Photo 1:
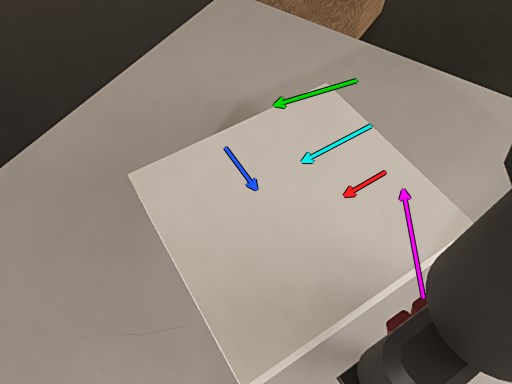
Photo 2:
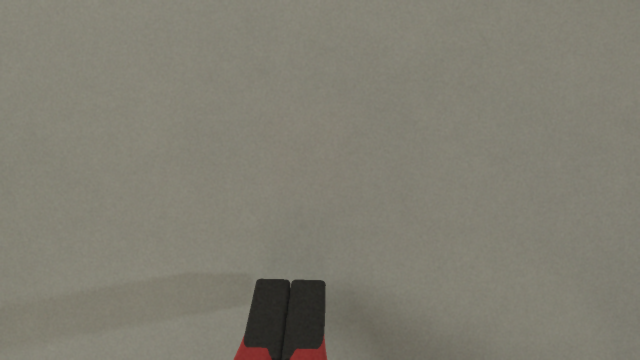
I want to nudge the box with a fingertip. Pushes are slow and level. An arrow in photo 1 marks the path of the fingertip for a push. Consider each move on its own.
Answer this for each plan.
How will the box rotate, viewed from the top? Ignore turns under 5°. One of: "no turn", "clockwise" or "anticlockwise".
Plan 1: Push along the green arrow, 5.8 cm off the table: anticlockwise
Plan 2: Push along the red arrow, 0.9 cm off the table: no turn
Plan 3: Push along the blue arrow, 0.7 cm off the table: no turn
